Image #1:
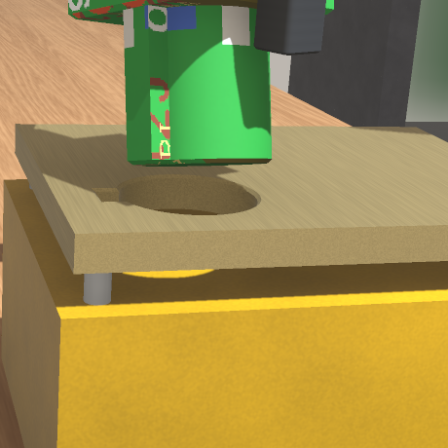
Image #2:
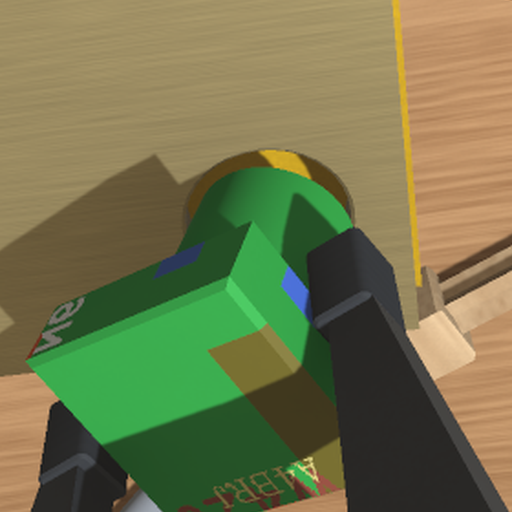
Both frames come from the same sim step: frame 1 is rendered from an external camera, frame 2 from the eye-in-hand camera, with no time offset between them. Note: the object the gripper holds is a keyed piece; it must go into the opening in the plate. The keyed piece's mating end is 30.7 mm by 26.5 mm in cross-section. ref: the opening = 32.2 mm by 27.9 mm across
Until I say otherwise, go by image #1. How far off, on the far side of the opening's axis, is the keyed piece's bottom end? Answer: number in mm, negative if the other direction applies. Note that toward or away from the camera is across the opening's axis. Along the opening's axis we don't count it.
-0.6

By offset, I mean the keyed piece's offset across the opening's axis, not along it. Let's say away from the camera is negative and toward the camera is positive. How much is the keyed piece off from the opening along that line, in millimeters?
+0.6 mm

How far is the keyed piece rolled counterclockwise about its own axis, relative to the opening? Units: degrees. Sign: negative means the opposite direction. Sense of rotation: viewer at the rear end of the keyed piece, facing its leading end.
29

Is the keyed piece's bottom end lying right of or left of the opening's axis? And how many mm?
2.9 mm right

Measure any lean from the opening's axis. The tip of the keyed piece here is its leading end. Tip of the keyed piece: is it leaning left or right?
Right.

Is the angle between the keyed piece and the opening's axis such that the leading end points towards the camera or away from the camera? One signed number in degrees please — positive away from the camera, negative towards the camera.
-16

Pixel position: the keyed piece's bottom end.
(205, 164)

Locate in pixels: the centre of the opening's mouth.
(188, 193)

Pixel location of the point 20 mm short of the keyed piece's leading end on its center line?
(202, 63)

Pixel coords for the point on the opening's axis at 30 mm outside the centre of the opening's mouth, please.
(198, 43)

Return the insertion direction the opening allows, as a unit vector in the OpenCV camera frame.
[-0.07, 0.95, 0.30]

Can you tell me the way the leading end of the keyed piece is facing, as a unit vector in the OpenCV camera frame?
[0.02, 1.00, 0.04]

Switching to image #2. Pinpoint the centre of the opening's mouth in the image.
(268, 222)

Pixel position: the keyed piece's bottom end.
(276, 231)

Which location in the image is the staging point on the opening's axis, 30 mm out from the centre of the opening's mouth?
(276, 340)

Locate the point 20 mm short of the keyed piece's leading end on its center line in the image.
(244, 312)

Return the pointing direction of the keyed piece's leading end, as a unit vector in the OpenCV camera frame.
[0.28, -0.53, 0.80]

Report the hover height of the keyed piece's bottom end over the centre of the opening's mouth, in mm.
6.4

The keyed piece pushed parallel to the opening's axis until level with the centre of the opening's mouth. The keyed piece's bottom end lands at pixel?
(275, 208)

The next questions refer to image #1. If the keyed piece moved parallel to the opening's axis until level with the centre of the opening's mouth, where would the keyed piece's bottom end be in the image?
(203, 195)

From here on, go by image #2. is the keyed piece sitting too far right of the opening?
yes

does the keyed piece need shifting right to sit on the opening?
no
